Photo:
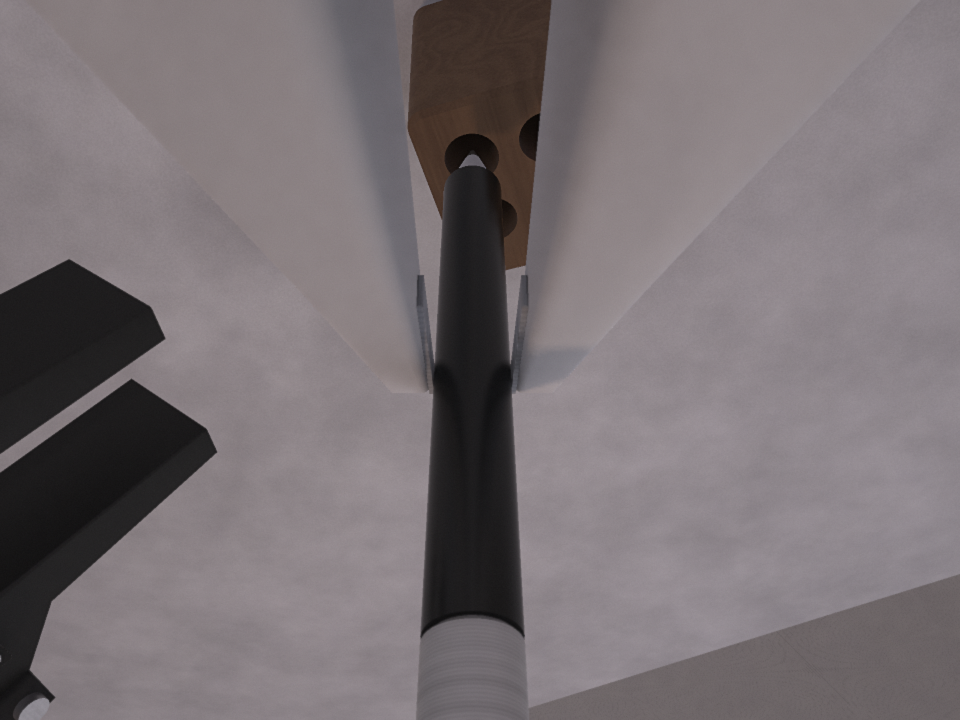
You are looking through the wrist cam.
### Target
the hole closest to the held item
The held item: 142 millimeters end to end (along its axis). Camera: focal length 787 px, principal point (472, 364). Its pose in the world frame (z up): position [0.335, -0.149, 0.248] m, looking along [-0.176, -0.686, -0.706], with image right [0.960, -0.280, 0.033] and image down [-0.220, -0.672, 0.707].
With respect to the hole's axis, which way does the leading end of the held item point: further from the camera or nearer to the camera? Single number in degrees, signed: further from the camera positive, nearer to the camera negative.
+2.7
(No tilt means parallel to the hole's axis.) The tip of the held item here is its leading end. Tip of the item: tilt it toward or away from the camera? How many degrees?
Toward, 2.7°
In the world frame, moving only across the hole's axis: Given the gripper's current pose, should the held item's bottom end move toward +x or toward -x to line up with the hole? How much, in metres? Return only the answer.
-x, 0.0014 m
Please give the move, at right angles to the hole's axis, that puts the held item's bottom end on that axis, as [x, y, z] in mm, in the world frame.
[-1.4, -5.0, 0.0]
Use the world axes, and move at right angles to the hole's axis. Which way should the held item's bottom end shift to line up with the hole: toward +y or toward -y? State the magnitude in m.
-y, 0.0050 m
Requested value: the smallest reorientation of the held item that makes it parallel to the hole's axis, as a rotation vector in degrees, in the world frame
[3, 1, 0]
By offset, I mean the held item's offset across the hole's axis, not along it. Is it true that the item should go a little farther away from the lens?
Yes
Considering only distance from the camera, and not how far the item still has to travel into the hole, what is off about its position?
It is too close to the camera
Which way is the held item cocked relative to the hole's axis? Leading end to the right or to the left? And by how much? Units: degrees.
right, 1.7°
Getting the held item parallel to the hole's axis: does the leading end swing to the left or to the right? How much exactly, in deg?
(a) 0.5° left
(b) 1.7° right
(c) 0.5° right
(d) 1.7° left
d
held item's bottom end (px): (472, 152)
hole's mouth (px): (471, 158)
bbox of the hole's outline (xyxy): [444, 133, 498, 182]
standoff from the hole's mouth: 0.0062 m
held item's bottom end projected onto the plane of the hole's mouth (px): (471, 140)
